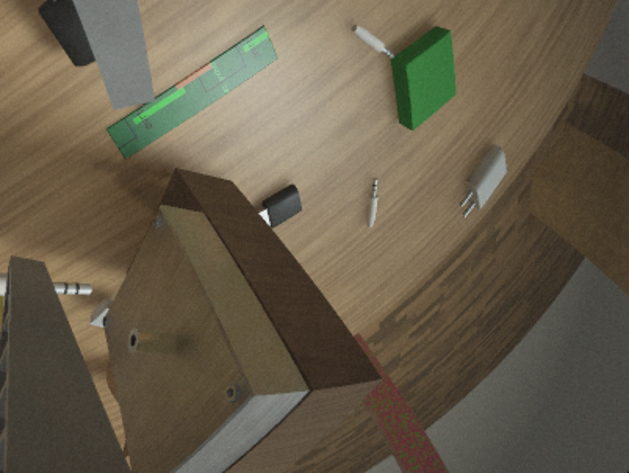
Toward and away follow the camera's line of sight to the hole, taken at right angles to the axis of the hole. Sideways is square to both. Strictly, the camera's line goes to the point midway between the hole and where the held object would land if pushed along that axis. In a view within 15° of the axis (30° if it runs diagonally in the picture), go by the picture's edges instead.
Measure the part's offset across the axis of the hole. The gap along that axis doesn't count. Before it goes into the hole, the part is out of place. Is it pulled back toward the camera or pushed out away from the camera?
Pulled back
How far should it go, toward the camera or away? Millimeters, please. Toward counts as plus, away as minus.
-13.6 mm
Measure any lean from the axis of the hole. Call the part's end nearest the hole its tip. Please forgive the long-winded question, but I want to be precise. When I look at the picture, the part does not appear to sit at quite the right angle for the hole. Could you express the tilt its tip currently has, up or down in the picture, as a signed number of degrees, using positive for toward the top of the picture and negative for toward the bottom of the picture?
+6.6°
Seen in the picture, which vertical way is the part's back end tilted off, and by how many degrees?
Down, 6.6°
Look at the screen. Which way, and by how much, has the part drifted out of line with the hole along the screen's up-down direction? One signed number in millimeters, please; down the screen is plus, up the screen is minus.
-14.8 mm
